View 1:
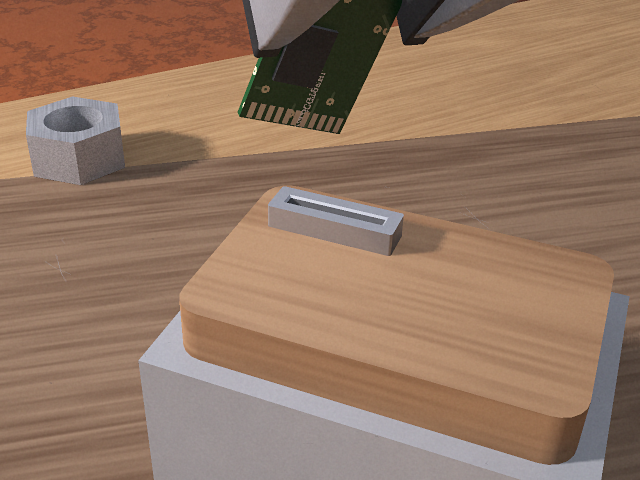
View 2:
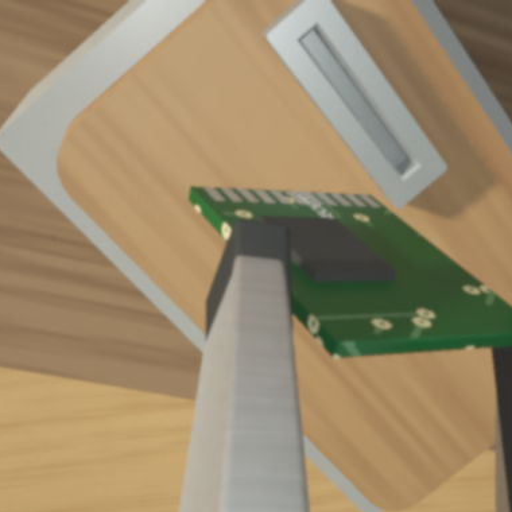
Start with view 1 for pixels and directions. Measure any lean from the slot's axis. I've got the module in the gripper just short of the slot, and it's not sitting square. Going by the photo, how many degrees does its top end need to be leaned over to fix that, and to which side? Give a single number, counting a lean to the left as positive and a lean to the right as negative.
21°

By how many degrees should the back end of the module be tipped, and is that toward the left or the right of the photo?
21°, toward the left.

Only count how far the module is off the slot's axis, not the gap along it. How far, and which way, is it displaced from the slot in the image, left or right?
10.7 mm left

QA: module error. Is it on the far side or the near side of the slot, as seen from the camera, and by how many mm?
Near side, 13.0 mm

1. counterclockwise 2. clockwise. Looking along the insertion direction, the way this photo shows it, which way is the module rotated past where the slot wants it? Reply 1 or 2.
1

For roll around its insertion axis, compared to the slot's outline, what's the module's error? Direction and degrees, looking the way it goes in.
Counterclockwise 41°
